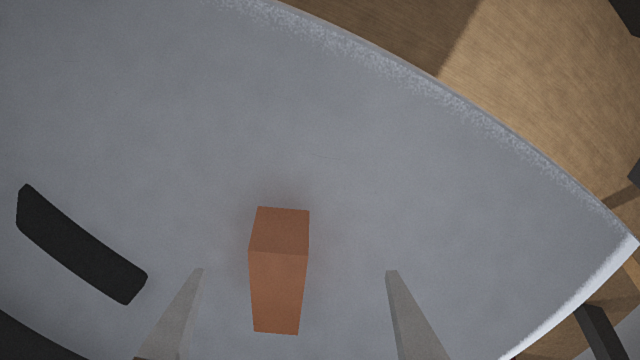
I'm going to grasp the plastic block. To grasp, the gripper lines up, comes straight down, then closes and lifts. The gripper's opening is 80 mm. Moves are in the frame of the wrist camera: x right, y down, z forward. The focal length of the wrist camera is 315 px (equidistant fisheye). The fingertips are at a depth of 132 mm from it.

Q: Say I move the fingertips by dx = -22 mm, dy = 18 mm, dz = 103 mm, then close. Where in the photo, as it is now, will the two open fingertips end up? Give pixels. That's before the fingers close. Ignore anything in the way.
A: (225, 255) and (328, 257)

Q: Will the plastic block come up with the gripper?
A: Yes.
